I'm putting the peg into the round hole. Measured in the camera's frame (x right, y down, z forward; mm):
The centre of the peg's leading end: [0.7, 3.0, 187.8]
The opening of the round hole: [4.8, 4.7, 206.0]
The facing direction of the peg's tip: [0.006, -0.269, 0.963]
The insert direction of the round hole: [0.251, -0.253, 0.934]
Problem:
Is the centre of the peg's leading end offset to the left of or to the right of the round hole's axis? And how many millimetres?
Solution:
0.3 mm right

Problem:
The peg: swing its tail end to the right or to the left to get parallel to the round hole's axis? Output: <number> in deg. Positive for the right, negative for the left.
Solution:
-14

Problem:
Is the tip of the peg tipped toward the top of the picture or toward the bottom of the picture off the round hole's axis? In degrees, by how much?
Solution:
0°

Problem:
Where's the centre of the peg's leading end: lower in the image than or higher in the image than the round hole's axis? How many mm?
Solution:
6.4 mm higher
